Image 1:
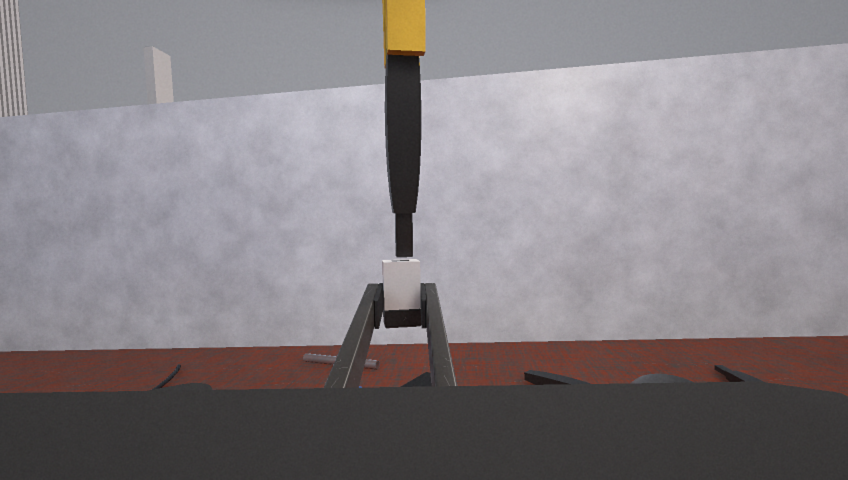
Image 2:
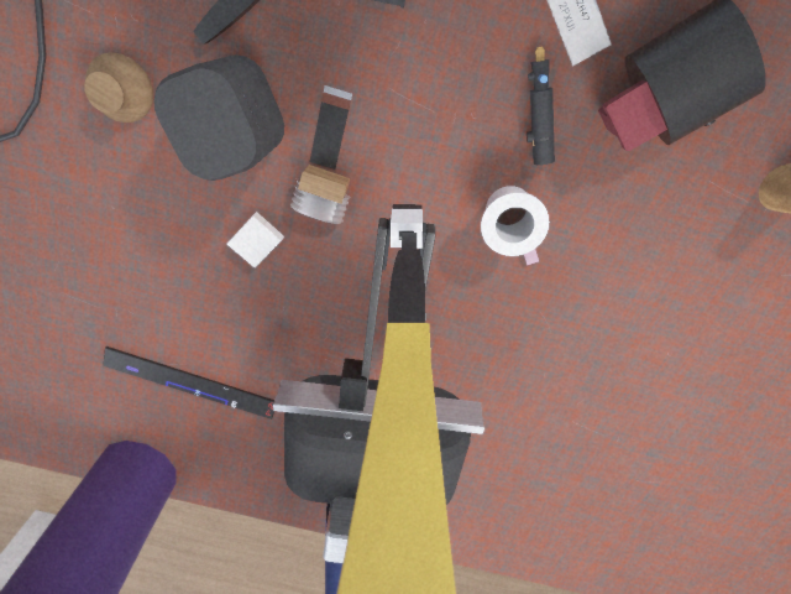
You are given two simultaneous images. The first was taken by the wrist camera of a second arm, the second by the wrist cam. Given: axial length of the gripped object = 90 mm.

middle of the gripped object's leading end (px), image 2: (409, 236)
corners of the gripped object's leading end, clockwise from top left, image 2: (402, 232), (417, 232), (417, 240), (402, 240)
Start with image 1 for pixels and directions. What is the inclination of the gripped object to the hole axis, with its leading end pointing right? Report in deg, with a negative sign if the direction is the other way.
-1
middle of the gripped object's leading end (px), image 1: (404, 256)
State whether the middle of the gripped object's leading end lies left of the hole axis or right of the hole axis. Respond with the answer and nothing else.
right
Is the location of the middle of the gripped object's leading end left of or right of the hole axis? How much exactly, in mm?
right, 1.5 mm
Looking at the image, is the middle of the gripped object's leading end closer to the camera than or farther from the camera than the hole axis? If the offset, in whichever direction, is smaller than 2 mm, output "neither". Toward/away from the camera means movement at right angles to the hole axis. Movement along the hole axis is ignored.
neither
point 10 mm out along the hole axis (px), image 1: (399, 235)
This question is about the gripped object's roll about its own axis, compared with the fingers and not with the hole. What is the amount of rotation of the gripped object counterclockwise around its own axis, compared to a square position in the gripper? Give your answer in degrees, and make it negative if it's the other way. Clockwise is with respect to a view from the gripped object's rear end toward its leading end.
+1
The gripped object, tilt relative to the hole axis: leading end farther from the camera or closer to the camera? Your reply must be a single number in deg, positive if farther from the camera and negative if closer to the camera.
+6
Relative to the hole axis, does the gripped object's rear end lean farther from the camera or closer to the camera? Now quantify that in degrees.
closer, 6°
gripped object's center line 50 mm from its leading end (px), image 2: (407, 301)
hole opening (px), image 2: (406, 235)
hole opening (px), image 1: (400, 260)
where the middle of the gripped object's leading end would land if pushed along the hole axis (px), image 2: (409, 235)
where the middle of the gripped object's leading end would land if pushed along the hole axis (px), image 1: (404, 260)
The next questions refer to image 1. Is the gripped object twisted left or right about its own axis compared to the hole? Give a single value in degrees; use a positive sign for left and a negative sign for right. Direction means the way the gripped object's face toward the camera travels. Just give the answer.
-1
